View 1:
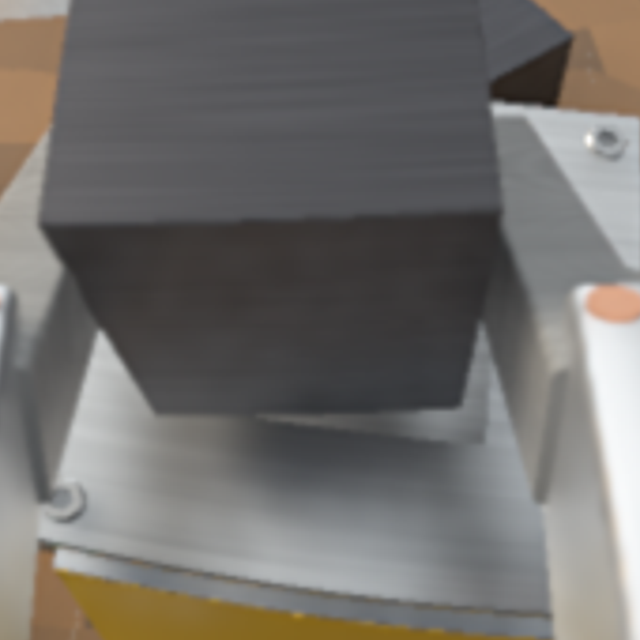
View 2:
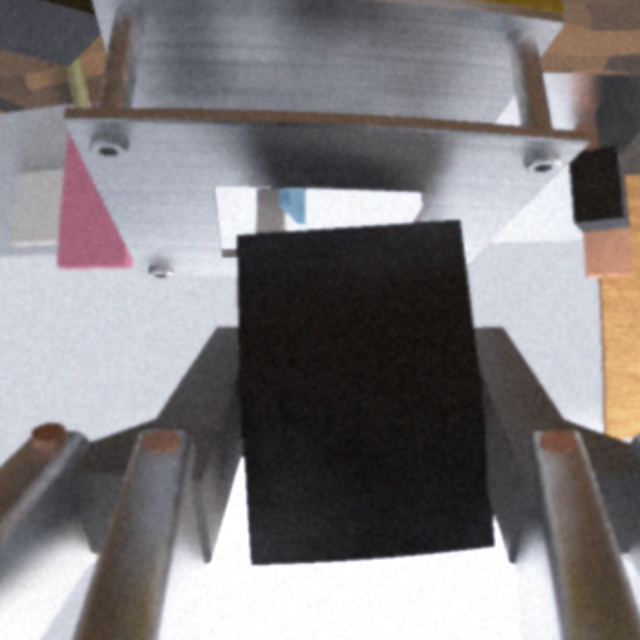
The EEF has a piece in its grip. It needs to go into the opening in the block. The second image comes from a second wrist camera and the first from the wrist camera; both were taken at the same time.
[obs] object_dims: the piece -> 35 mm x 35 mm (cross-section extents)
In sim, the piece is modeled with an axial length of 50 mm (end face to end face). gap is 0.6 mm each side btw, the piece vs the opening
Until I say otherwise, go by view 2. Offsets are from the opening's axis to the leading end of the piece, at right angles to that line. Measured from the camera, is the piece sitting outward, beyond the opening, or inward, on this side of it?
Inward
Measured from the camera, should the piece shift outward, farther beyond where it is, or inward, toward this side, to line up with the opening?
Outward
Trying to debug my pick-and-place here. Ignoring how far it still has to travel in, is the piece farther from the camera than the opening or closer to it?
Closer
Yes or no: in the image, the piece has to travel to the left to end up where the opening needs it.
Yes
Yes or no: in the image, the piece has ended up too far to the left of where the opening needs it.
No
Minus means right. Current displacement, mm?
-6 mm
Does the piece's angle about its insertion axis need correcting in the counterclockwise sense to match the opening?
No.
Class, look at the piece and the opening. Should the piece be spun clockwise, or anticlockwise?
clockwise
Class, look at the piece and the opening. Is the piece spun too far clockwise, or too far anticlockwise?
anticlockwise
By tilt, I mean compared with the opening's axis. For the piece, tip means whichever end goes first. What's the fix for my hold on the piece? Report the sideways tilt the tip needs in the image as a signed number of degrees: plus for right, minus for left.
2°
